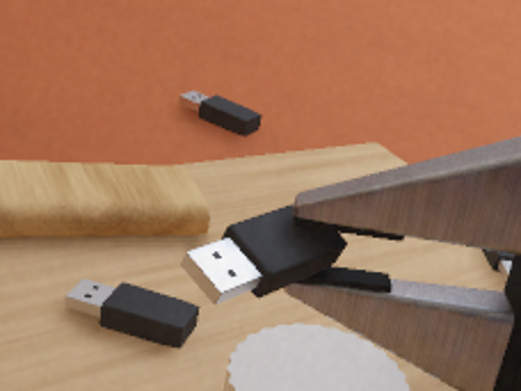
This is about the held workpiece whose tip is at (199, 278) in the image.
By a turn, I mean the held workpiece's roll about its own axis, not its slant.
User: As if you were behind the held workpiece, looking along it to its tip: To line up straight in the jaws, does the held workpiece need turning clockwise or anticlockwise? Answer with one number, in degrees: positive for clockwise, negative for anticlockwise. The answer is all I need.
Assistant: 24.0

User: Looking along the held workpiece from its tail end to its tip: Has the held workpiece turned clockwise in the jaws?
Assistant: no

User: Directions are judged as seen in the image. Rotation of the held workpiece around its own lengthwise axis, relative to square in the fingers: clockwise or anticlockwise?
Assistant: clockwise
